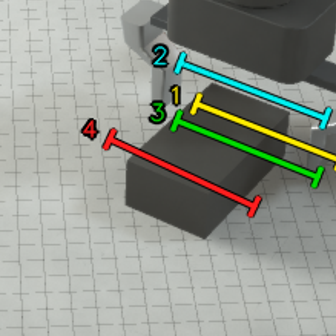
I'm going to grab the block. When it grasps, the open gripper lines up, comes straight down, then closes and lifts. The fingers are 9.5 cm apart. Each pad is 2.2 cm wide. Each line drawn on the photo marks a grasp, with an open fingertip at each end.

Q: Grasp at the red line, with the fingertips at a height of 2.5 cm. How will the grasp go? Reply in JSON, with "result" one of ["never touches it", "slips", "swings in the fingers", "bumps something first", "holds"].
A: {"result": "holds"}
